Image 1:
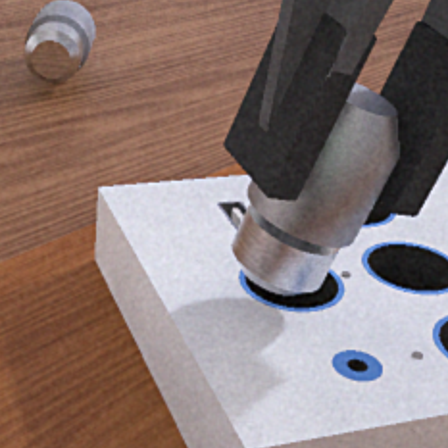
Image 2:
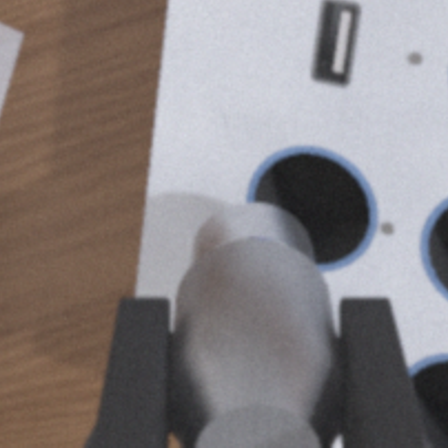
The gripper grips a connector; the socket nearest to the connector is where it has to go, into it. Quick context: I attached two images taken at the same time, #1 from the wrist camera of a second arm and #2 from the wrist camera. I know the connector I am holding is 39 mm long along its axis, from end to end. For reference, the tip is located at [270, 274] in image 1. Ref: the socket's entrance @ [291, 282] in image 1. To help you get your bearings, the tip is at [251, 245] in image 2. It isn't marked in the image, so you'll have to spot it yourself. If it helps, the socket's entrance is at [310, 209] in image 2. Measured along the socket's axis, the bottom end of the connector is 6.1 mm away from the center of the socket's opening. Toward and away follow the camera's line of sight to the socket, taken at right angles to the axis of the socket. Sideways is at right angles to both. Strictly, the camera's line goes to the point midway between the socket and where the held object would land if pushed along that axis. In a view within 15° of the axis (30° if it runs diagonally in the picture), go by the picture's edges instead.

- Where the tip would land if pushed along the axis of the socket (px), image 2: [260, 227]
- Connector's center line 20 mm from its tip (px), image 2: [254, 337]
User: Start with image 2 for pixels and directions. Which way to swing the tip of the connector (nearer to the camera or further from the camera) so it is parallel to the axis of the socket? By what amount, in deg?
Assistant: 0°
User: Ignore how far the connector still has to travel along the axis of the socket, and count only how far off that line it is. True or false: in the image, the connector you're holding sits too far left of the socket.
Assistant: True
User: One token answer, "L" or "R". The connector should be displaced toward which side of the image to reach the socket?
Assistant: R
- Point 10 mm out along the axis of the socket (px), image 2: [298, 239]
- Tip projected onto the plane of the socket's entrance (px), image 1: [266, 300]
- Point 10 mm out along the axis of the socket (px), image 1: [298, 238]
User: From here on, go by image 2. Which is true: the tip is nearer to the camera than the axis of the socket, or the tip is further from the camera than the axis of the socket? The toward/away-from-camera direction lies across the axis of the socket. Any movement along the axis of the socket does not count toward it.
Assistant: Further
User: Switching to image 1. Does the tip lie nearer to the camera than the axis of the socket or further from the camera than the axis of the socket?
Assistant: Nearer
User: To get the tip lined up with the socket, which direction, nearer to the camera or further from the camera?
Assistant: Further
